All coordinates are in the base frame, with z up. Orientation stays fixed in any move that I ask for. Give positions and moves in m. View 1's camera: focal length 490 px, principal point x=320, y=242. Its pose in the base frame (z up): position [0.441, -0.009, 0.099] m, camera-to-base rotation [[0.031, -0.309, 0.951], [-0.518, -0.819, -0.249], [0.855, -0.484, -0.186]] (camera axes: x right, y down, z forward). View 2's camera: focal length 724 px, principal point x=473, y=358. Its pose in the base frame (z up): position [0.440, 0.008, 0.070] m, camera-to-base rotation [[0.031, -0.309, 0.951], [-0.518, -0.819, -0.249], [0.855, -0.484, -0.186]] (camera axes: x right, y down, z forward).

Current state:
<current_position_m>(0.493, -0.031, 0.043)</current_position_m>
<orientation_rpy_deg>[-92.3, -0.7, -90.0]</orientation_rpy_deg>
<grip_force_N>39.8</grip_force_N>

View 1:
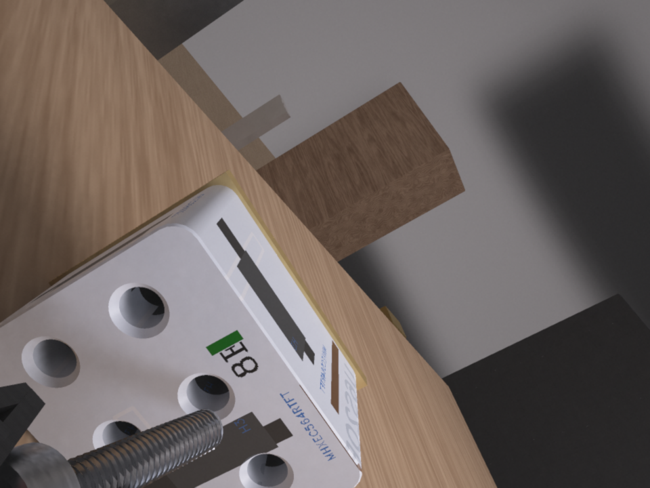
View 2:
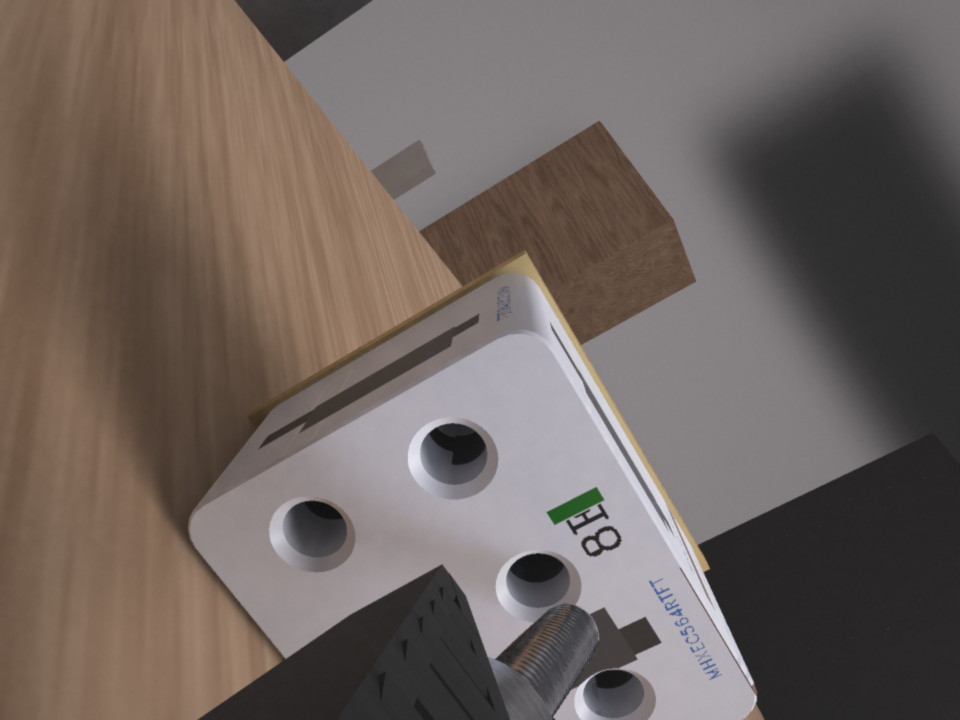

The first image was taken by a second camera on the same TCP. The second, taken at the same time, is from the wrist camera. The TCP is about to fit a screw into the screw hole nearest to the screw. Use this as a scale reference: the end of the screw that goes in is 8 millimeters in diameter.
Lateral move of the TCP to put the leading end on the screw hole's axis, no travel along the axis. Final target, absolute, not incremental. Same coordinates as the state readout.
(0.493, -0.031, 0.039)
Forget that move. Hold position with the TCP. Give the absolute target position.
(0.493, -0.031, 0.043)
